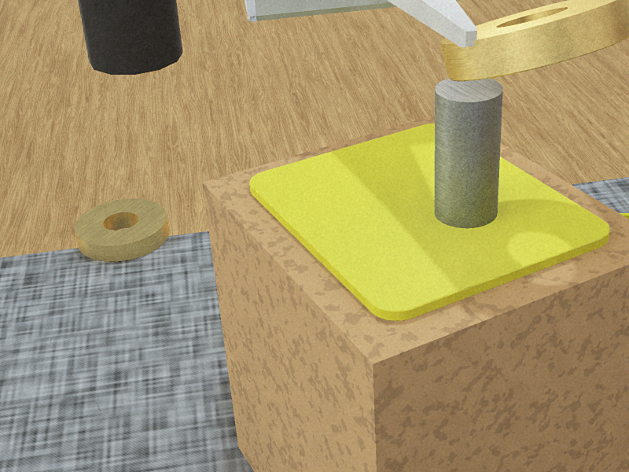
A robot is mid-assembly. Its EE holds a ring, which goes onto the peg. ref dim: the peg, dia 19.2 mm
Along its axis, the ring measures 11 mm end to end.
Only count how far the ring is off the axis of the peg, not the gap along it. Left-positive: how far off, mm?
-19 mm
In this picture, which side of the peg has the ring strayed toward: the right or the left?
It has strayed toward the right.
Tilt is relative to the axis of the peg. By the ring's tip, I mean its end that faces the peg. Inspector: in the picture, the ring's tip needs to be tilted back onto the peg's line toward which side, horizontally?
Left
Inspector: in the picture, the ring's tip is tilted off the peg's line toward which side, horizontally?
Right
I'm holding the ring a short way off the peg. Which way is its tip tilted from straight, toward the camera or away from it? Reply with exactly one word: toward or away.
toward
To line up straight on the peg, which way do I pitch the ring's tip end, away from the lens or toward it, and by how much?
Away from the lens, 14°
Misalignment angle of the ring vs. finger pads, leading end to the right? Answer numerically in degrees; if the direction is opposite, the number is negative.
10
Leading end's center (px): [539, 54]
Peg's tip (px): [468, 88]
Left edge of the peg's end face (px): [435, 88]
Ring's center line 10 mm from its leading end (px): [532, 19]
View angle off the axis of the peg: 67°
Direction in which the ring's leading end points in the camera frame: [0.27, 0.93, 0.24]
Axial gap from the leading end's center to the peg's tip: 9 mm
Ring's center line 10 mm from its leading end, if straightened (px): [542, 19]
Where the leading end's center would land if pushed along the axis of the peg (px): [537, 85]
